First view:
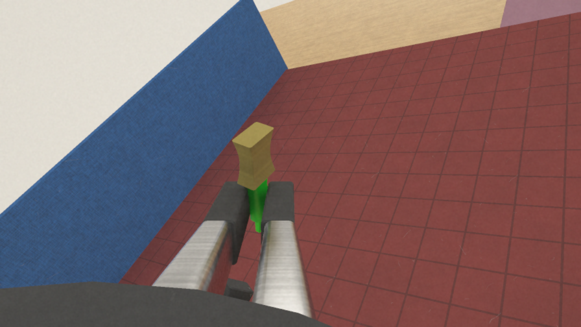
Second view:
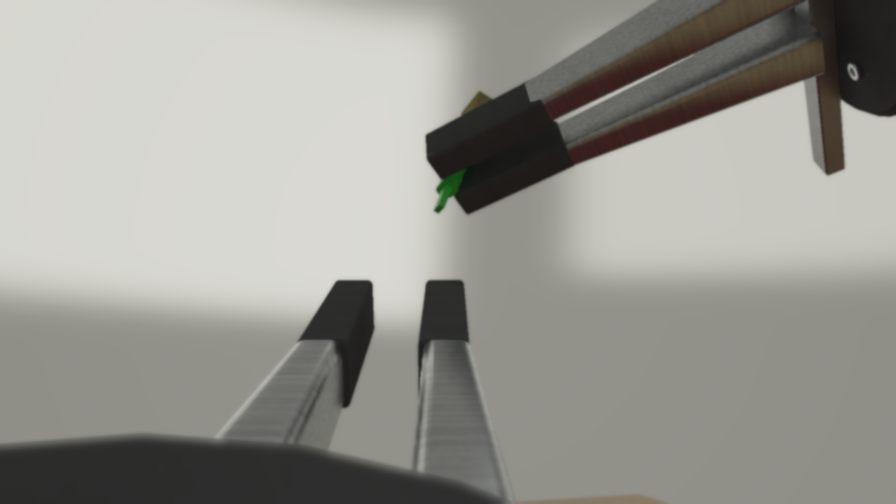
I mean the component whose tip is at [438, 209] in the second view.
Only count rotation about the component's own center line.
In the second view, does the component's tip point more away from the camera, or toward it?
Toward
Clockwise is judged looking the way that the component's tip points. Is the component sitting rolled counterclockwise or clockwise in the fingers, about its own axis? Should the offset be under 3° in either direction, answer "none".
Clockwise
